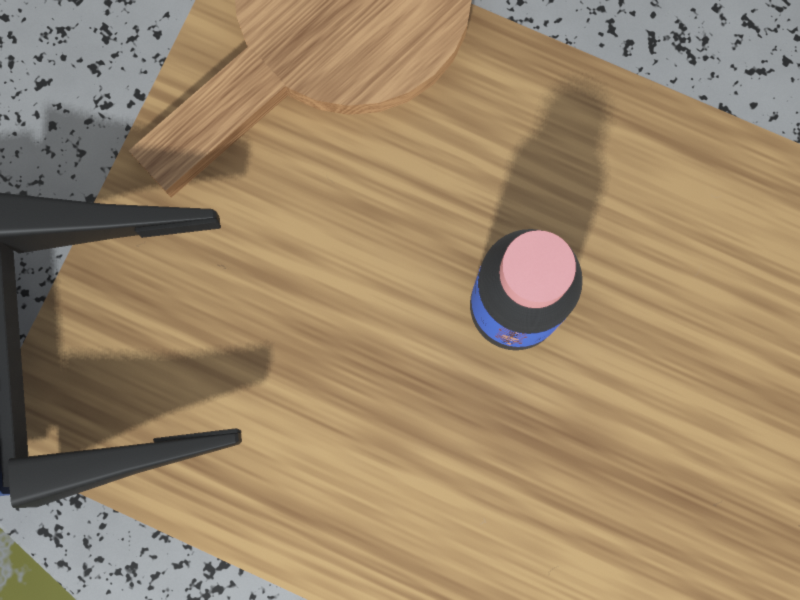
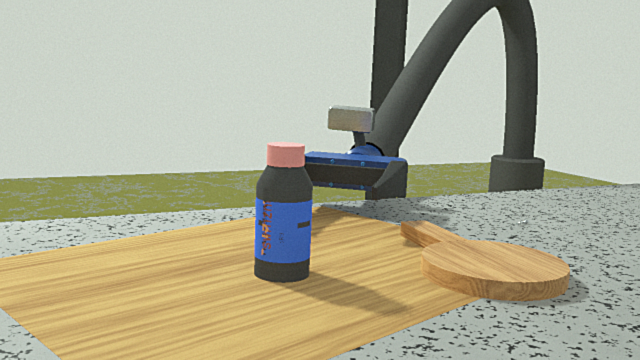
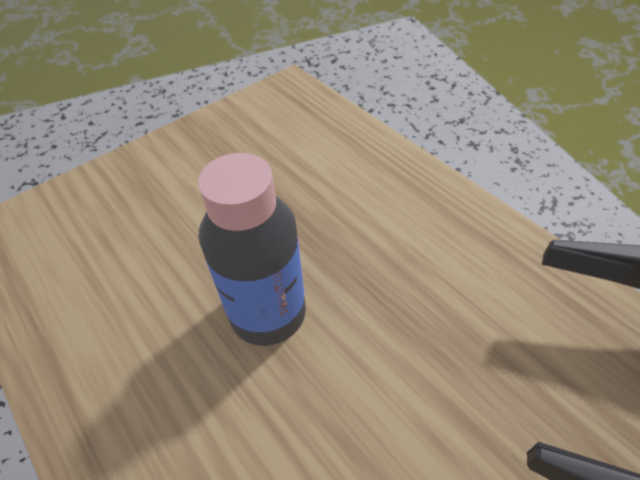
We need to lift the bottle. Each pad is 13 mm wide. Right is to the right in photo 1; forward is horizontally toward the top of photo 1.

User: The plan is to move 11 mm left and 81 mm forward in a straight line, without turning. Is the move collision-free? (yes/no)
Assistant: yes
